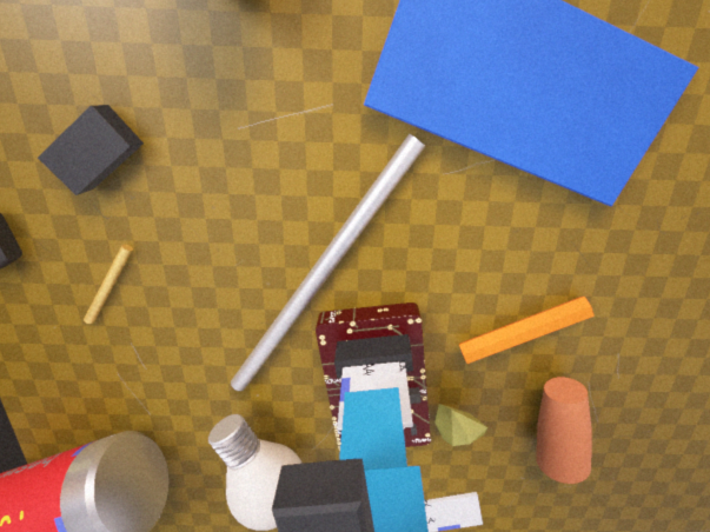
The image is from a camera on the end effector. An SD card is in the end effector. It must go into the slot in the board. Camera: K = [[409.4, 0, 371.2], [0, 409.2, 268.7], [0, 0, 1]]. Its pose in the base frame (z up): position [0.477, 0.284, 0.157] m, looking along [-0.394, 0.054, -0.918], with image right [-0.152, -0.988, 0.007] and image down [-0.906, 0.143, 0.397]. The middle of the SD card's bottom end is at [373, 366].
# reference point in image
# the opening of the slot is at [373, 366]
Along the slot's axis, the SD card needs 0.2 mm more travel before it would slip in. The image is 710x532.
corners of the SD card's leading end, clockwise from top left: [343, 367], [404, 361], [404, 365], [343, 371]
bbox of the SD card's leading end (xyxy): [343, 361, 404, 371]
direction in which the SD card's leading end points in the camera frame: [-0.01, -0.40, 0.92]
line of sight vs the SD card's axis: 37°
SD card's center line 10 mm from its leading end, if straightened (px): [374, 383]
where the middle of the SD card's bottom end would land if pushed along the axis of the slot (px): [373, 366]
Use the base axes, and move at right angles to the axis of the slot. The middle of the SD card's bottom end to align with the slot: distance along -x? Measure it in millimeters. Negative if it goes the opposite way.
0.0
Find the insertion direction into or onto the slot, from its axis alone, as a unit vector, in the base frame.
[0.00, 0.00, -1.00]
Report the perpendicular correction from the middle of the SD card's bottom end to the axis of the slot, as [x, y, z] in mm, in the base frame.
[0.0, 0.0, 0.0]
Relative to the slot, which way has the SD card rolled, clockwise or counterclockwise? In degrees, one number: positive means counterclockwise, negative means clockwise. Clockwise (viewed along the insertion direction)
0
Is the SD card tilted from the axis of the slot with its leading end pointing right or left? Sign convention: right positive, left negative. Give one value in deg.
0
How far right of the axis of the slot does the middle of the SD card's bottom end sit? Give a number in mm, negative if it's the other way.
0.0
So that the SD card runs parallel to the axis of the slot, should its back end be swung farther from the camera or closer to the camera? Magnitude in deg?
0°
